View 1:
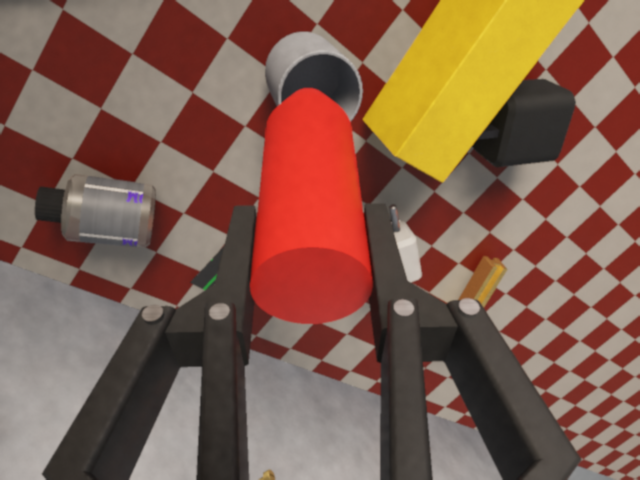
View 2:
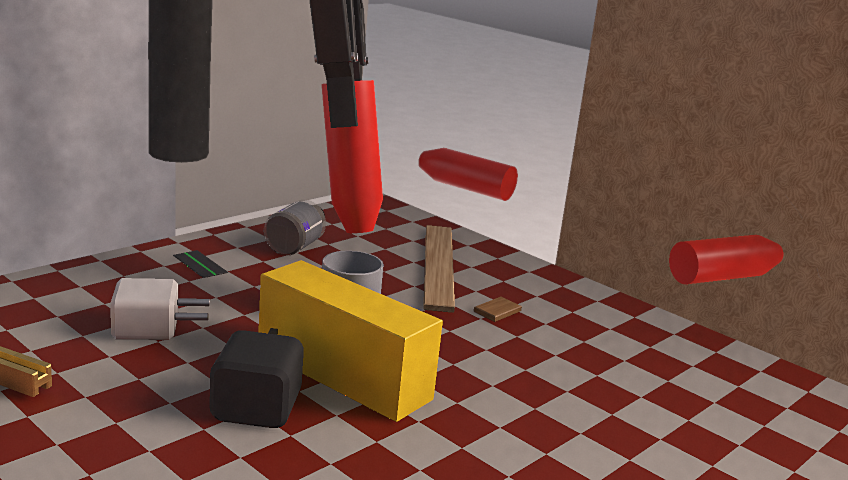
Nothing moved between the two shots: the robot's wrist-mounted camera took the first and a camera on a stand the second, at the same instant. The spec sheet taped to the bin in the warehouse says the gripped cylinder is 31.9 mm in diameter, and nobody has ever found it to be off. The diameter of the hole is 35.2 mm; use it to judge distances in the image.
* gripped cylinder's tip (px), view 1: [308, 107]
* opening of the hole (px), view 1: [320, 96]
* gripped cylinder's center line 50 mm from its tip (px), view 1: [309, 188]
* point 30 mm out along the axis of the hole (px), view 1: [339, 121]
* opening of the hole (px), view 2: [353, 262]
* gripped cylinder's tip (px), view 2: [359, 231]
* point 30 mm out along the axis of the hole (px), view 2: [356, 216]
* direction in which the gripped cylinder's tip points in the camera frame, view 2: [0.07, 0.99, 0.14]
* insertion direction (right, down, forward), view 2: [-0.10, 0.93, 0.36]
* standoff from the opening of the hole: 17.2 mm
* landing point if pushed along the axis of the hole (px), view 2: [357, 256]
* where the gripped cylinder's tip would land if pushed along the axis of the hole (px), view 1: [299, 94]

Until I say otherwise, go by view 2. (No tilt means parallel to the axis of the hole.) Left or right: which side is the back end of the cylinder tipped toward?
Left

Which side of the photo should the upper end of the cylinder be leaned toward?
The right.

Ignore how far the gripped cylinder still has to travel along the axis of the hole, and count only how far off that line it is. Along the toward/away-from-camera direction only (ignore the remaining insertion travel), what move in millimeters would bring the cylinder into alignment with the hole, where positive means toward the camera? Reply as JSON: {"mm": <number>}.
{"mm": 9.1}

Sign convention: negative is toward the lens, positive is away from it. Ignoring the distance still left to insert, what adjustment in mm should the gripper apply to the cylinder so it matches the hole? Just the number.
-9.1

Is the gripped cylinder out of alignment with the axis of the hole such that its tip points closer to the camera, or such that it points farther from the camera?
closer

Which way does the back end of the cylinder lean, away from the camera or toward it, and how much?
Away from the camera, 13 degrees.

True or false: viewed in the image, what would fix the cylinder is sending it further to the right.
False
